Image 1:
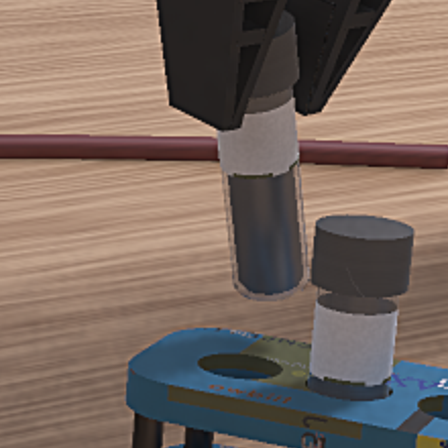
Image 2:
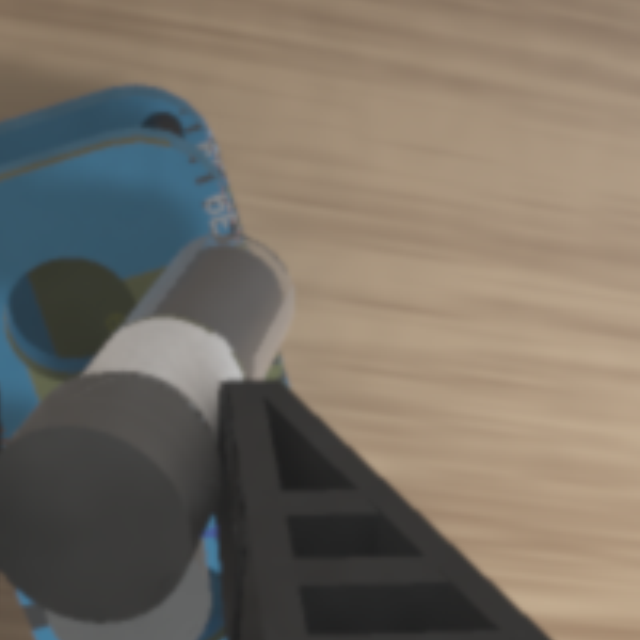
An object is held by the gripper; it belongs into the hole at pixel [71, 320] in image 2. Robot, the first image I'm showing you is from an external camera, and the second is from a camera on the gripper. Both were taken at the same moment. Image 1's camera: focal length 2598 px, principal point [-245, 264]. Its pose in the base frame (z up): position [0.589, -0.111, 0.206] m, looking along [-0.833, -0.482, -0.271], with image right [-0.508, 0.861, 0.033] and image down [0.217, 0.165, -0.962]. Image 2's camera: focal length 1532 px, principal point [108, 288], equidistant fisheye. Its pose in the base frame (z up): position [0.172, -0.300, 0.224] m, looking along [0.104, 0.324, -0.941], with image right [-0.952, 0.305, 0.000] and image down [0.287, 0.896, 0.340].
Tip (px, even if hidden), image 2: [231, 293]
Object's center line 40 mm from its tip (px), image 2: [115, 476]
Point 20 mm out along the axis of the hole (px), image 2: [66, 399]
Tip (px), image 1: [271, 284]
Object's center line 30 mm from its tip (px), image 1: [256, 126]
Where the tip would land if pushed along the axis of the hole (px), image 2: [224, 260]
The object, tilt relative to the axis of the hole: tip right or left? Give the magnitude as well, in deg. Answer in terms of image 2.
Right, 17°
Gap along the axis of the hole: 9.8 mm
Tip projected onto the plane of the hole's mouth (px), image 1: [266, 339]
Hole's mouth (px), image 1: [239, 366]
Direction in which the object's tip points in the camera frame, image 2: [0.28, -0.33, 0.90]
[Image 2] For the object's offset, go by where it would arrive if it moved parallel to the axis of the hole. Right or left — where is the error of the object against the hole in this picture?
Right
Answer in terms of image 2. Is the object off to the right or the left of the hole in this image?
The right
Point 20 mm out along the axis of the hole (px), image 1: [250, 249]
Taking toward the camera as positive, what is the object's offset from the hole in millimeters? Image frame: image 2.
5.4 mm
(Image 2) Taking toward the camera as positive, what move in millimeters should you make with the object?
-5.4 mm
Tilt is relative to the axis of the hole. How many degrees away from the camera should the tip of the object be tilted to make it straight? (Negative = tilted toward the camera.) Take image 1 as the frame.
-14°
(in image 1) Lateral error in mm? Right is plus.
4.0 mm
